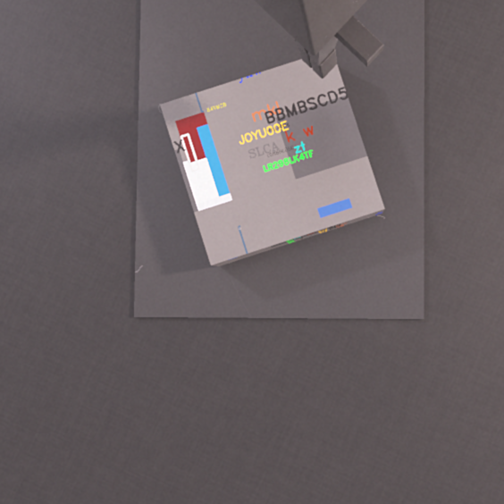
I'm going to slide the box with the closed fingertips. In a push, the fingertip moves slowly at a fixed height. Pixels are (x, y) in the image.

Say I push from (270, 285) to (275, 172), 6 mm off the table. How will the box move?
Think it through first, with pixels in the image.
In the image, it goes mostly up.
The center of mass is at (274, 160).
The push's line passes through the center of mass.
Pushing up, through the center of mass, slides it with almost no turn.
Answer: It slides along with almost no turn.
